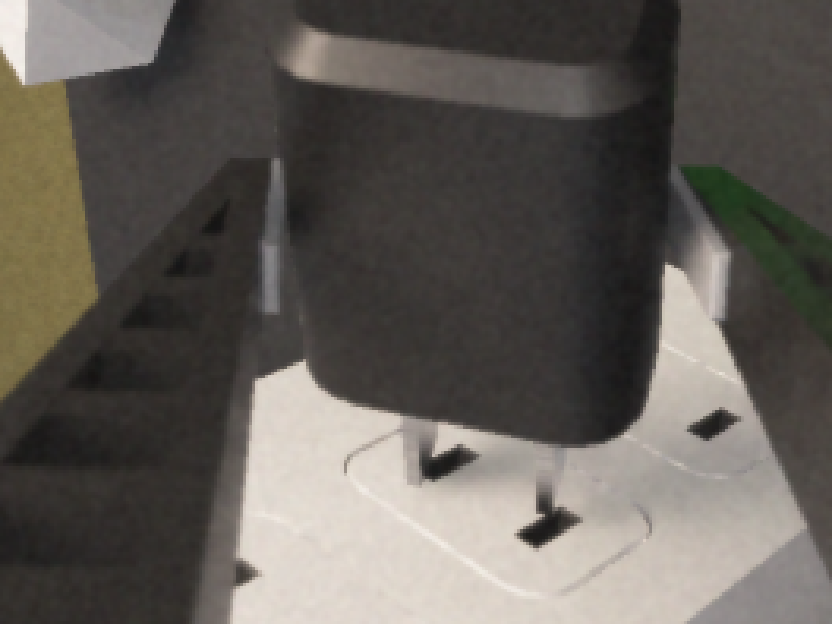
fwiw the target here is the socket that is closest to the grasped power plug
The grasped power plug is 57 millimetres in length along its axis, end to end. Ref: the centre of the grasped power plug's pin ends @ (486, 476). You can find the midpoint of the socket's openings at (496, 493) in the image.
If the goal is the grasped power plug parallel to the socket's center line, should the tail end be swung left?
no

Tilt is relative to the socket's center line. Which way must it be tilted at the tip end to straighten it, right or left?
left

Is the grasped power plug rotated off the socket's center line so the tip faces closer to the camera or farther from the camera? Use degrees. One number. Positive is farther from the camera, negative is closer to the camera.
20

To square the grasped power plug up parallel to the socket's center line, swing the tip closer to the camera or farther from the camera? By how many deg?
20° closer

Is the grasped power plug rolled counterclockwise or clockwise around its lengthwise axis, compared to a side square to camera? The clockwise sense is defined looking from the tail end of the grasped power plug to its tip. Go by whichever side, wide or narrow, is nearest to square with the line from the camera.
clockwise

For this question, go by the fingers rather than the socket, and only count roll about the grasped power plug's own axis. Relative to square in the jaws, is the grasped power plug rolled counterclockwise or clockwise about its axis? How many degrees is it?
18° clockwise

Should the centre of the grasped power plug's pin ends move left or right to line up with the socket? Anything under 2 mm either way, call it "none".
none

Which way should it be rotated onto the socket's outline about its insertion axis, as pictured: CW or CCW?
CW

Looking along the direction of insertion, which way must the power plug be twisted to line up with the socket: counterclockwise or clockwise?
clockwise
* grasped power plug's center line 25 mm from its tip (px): (480, 290)
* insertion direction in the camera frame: [-0.14, 0.95, 0.28]
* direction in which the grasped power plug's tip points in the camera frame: [0.06, 0.83, 0.56]
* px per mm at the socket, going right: 10.4
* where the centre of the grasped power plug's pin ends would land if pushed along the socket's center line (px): (483, 492)
